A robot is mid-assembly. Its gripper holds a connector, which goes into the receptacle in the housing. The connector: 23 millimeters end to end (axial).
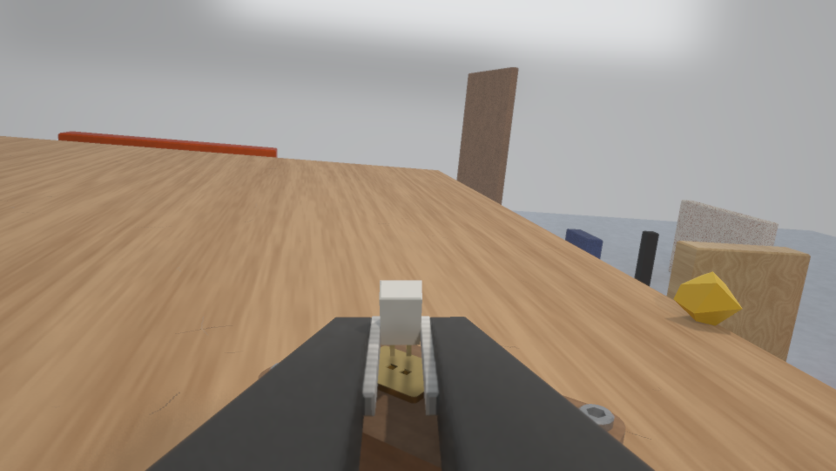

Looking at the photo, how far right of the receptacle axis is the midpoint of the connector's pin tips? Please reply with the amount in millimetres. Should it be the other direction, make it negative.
0.3
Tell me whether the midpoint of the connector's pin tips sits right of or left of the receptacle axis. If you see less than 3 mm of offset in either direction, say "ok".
ok
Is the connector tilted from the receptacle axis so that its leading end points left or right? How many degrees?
right, 1 degree
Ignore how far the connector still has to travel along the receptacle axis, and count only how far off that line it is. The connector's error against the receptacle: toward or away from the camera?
Away
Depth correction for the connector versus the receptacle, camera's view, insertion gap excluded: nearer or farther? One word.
nearer
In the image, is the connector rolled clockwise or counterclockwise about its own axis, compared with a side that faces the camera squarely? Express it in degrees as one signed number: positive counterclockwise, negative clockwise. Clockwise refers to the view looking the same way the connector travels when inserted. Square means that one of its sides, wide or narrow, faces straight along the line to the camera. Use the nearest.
0
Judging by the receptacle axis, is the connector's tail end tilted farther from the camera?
no
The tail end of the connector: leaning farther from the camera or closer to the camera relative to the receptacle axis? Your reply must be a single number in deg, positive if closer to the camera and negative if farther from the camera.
32
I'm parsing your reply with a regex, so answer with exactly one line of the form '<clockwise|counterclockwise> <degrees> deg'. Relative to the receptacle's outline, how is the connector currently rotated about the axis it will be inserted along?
counterclockwise 36 deg
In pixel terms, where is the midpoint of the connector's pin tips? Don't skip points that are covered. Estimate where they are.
[400, 354]
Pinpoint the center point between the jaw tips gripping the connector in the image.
[400, 324]
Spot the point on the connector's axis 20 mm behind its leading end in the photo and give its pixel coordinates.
[400, 298]
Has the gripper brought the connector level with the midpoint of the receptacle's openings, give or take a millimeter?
yes
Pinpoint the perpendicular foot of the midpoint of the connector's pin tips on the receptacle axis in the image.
[398, 366]
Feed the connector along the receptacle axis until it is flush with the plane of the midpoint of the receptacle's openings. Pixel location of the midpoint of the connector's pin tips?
[400, 356]
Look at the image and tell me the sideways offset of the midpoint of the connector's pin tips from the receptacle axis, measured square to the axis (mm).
5.8 mm
